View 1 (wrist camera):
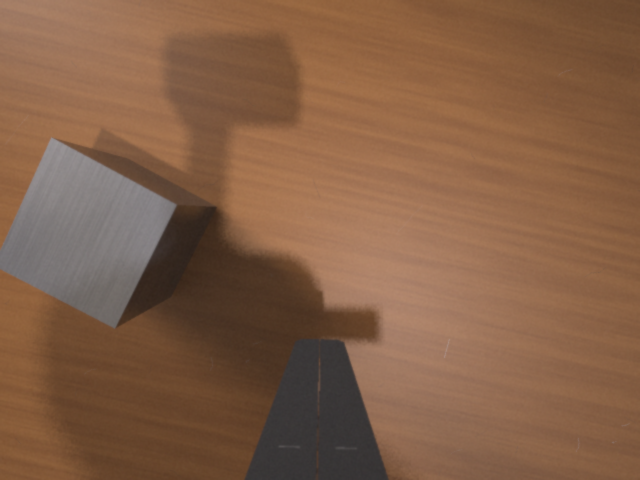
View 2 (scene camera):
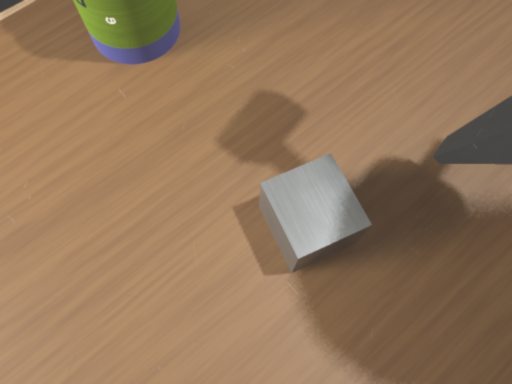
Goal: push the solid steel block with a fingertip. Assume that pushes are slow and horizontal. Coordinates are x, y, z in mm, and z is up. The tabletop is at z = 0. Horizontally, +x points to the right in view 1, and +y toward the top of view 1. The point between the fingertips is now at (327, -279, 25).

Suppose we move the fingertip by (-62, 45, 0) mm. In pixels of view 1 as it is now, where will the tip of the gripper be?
(117, 200)

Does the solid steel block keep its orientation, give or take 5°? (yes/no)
no

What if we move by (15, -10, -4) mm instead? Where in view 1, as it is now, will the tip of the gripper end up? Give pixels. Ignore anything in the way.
(365, 369)

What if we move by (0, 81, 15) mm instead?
(317, 50)

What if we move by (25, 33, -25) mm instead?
(385, 235)

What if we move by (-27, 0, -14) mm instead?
(244, 328)
